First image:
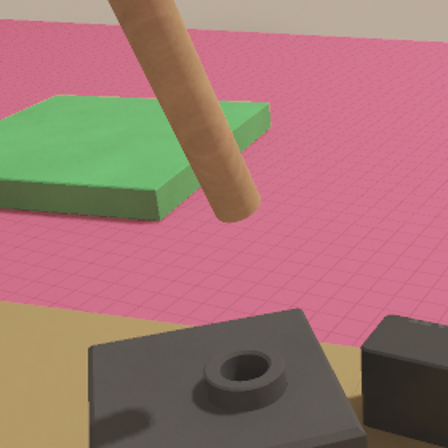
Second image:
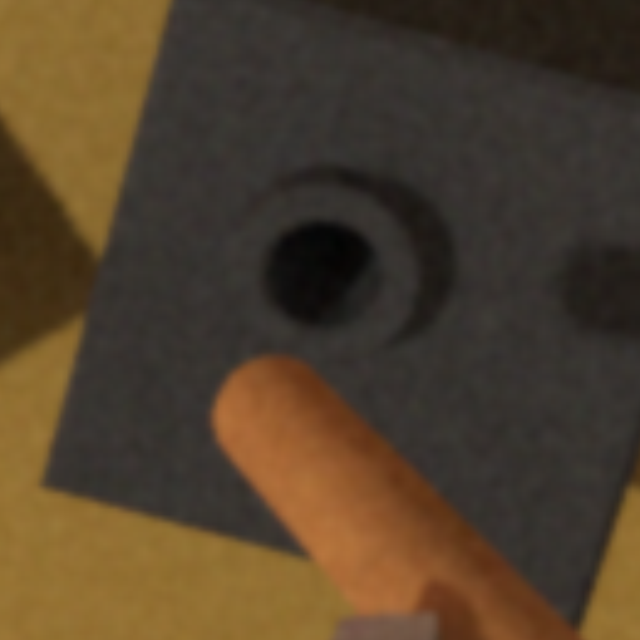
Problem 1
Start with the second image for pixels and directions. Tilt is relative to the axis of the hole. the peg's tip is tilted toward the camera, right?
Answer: no

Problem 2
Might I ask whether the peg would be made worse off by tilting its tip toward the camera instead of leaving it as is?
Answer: No

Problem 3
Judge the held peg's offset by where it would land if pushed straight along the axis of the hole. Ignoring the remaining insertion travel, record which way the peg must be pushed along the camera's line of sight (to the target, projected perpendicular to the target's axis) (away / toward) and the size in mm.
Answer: Away, 2 mm

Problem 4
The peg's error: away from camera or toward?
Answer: Toward the camera.

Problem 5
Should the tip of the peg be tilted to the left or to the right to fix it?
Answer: The tip should be tilted to the right.

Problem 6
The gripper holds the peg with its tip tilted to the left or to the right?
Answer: The tip is tilted to the left.

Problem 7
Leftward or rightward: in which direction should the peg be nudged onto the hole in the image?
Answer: Rightward

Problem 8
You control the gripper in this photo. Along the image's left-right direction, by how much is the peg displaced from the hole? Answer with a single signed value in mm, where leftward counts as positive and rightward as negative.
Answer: +2 mm

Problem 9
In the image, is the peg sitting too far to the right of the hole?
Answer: No
